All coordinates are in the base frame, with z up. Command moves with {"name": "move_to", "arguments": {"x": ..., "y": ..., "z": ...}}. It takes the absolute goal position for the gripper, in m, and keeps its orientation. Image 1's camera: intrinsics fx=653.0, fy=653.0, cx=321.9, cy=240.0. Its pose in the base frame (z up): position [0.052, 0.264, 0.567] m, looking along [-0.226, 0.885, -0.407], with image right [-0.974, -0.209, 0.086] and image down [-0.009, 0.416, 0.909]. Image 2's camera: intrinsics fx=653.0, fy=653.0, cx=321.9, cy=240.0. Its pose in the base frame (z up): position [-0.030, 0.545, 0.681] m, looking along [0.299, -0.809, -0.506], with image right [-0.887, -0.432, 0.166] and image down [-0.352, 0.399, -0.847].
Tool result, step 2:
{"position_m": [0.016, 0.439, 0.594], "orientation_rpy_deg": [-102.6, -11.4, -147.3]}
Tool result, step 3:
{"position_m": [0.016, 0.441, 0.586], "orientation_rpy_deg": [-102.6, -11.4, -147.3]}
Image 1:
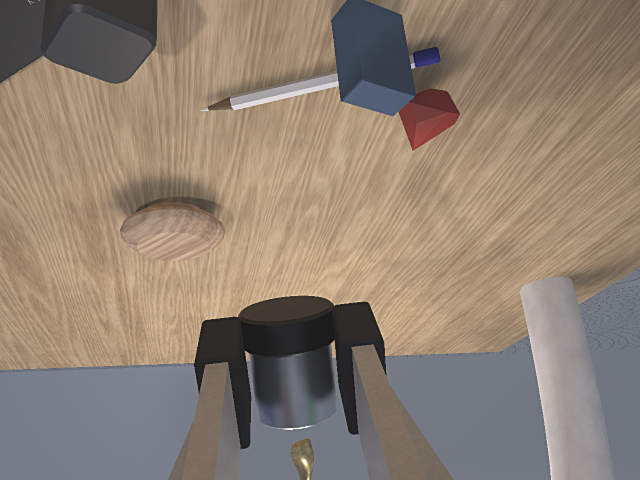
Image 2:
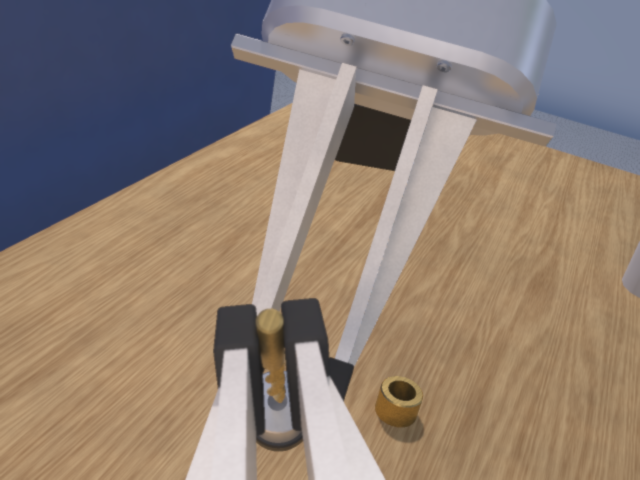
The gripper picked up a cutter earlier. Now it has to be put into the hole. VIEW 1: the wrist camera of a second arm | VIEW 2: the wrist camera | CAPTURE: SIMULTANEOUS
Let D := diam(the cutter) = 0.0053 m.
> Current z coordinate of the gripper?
0.586 m

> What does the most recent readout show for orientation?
[-102.6, -11.4, -147.3]
